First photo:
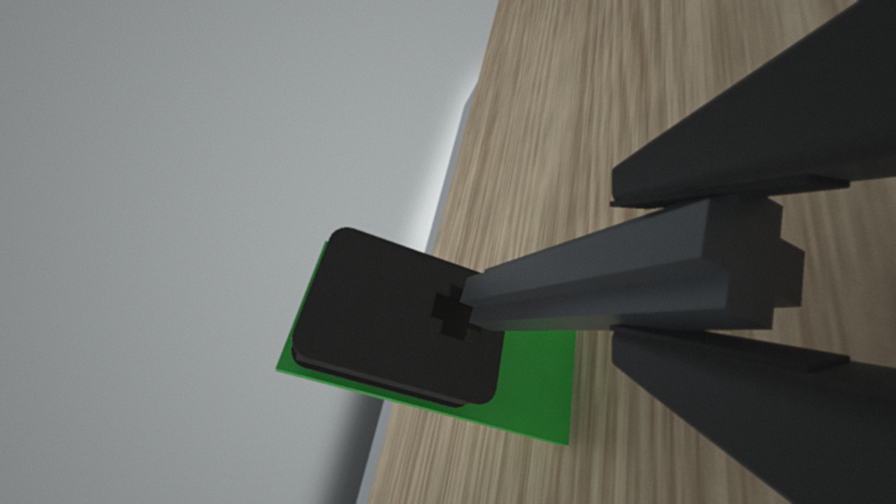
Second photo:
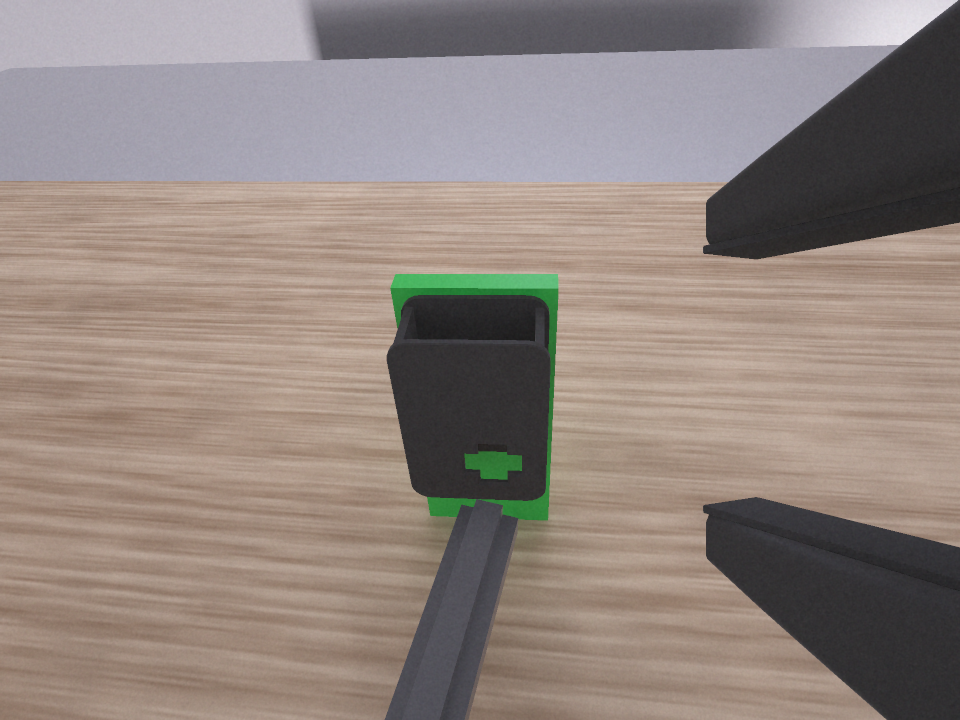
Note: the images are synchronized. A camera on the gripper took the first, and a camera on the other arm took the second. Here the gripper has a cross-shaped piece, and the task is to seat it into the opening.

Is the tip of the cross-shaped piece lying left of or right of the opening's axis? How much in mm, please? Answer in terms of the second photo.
Right, 0.3 mm

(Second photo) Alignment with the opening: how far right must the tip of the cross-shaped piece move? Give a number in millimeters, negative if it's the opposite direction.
-0.3

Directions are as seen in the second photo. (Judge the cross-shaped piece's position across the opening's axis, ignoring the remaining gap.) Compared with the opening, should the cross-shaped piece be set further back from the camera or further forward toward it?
Further forward

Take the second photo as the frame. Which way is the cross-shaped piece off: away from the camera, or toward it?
away

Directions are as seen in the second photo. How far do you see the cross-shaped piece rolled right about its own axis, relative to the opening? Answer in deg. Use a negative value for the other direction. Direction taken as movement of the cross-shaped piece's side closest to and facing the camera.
2

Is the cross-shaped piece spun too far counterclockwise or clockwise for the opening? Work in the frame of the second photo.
Clockwise

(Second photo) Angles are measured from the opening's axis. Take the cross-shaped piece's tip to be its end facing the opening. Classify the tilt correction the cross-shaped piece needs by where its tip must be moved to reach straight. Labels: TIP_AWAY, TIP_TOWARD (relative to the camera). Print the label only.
TIP_AWAY

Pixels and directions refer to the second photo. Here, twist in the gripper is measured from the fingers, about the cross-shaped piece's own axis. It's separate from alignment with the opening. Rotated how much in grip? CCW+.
-23°

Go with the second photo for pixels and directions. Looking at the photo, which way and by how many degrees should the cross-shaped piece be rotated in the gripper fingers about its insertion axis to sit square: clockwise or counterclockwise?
counterclockwise, 23°
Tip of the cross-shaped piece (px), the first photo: (488, 299)
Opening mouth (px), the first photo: (459, 311)
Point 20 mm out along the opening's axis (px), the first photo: (479, 297)
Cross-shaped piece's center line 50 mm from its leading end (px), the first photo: (570, 285)
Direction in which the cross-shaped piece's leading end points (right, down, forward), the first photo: [-0.33, 0.18, 0.93]
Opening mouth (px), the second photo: (493, 465)
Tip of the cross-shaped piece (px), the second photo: (489, 518)
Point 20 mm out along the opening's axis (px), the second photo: (489, 510)
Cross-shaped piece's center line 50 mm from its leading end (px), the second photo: (444, 664)
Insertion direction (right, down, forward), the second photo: [0.08, -0.64, 0.76]
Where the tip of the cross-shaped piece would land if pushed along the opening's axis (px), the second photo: (493, 471)
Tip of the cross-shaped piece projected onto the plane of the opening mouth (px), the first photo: (466, 313)
